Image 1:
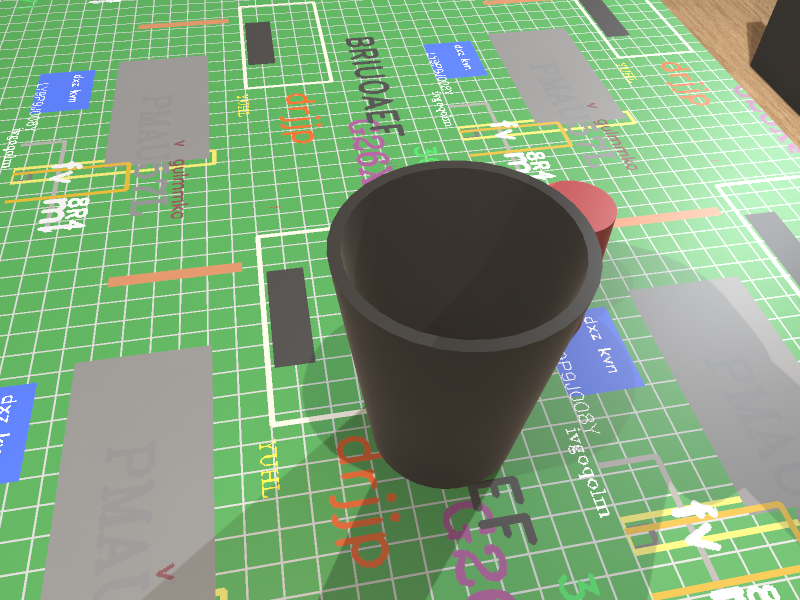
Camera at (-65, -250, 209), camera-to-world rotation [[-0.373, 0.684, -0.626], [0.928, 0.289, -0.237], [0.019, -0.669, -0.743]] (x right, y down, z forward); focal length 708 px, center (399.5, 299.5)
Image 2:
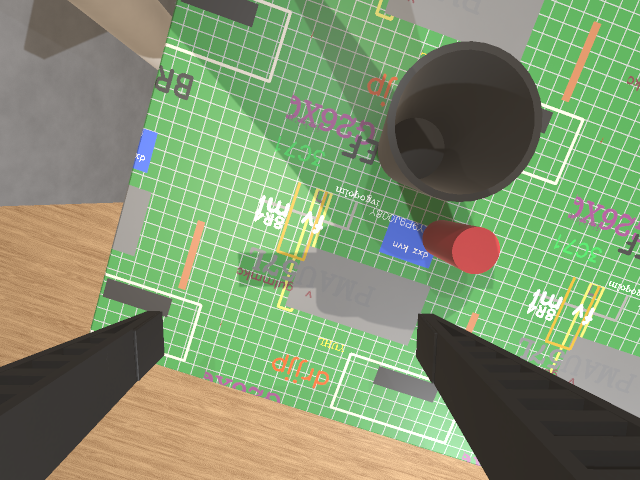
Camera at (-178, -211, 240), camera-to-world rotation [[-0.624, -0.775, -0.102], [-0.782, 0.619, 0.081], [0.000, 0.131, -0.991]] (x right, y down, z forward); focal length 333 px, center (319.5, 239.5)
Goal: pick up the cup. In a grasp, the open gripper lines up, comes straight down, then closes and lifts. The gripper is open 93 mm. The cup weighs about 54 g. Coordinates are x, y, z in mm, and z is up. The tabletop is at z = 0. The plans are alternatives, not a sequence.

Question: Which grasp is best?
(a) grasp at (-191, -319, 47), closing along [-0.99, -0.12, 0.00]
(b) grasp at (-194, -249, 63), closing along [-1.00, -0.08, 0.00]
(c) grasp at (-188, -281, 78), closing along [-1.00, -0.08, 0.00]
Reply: (c)

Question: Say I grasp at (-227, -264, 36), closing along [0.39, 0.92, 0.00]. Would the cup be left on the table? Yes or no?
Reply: Yes

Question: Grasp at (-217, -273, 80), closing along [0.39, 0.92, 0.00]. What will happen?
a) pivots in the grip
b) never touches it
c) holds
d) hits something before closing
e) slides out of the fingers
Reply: c

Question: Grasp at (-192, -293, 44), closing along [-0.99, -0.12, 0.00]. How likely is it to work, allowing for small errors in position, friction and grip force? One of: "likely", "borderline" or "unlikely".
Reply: likely

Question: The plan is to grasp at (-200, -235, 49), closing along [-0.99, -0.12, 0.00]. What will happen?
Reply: A finger hits the cylinder on the way in.

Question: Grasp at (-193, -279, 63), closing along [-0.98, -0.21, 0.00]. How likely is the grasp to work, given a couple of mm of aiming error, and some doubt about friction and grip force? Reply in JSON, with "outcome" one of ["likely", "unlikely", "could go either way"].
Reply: {"outcome": "likely"}
